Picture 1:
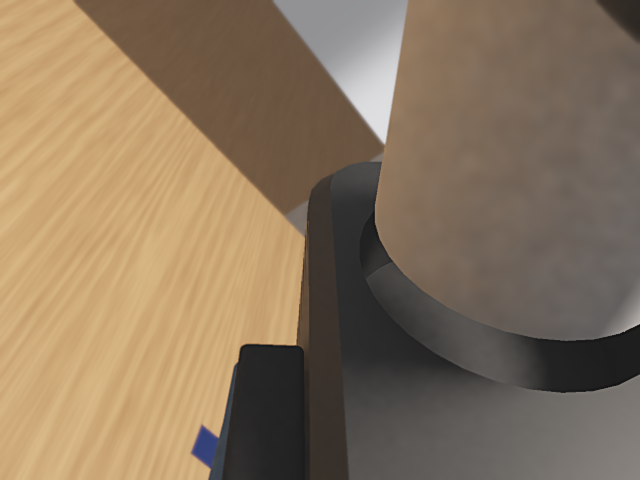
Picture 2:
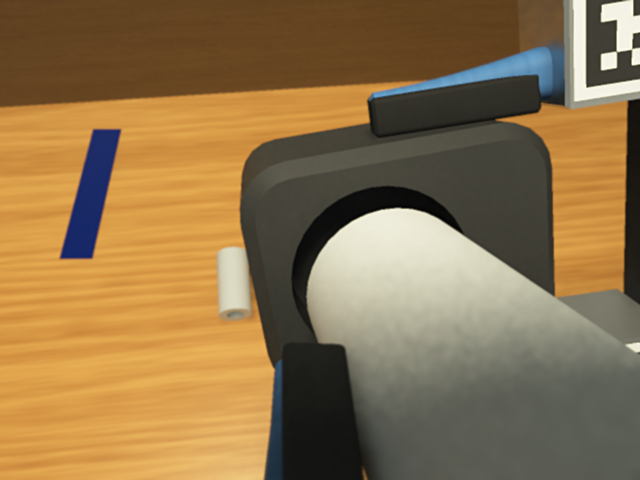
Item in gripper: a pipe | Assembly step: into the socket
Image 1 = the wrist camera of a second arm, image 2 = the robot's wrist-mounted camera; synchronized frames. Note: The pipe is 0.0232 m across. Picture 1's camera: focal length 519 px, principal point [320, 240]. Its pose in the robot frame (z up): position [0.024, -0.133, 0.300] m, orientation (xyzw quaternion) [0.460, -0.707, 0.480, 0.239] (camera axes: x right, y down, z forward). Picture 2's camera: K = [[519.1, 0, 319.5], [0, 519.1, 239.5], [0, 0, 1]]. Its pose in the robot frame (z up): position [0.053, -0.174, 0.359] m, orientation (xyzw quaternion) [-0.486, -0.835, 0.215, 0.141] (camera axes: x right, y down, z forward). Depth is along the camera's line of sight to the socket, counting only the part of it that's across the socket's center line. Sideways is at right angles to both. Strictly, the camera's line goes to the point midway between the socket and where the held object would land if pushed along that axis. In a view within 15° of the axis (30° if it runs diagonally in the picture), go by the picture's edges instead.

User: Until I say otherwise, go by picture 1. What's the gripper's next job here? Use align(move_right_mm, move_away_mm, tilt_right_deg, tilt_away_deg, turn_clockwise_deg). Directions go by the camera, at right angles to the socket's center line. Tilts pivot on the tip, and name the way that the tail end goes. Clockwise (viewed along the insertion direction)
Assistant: align(0.6, 0.4, 0, 3, 0)
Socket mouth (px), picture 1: [505, 264]
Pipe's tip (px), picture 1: [514, 226]
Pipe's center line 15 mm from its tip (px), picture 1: [586, 47]
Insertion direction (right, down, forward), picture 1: [-0.08, 0.77, 0.64]
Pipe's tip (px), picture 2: [391, 291]
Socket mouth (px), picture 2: [382, 276]
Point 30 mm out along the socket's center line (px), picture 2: [466, 394]
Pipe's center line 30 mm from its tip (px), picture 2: [504, 437]
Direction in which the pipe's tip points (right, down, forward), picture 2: [-0.18, -0.30, 0.94]
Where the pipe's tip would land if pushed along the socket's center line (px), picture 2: [383, 280]
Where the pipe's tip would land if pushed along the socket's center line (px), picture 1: [498, 264]
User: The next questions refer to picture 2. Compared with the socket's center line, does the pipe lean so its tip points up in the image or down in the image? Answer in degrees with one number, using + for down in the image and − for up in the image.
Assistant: -1.4
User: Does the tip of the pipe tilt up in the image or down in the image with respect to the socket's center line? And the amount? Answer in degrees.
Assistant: Up, 1.4 degrees
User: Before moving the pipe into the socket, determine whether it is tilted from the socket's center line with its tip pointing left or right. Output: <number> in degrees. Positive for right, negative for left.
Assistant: -2.5
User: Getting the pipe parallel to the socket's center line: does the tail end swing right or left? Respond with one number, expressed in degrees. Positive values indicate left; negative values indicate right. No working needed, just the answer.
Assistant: 2.5
